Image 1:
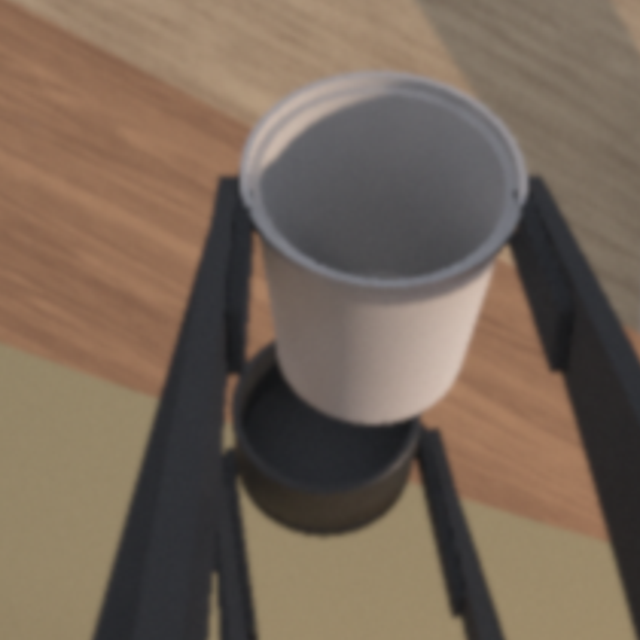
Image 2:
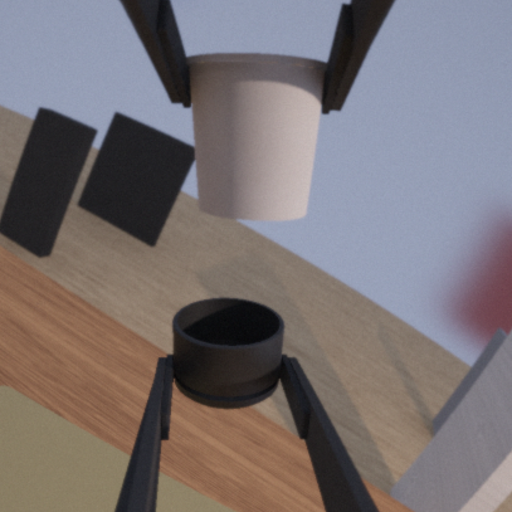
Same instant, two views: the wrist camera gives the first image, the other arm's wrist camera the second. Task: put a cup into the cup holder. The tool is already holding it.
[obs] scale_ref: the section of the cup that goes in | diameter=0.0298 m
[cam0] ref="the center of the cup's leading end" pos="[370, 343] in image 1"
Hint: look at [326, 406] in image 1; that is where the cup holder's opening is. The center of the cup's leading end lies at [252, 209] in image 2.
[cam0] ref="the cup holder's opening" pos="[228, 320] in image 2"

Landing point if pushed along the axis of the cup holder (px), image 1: [359, 450]
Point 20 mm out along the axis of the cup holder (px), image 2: [230, 262]
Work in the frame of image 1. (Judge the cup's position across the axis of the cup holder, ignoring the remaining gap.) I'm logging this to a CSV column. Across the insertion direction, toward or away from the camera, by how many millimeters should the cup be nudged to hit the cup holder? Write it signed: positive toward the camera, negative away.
-9.0
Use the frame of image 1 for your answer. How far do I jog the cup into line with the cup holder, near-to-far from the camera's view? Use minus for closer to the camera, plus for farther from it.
+9.0 mm
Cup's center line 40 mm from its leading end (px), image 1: [383, 177]
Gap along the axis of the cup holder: 4.00 cm
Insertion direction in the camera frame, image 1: [0.00, 0.61, 0.80]
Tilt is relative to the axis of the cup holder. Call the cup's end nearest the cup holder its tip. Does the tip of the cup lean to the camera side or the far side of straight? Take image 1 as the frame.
It leans to the camera side, by 3°.
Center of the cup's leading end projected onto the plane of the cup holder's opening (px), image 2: [246, 335]
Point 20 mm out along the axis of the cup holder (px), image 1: [328, 354]
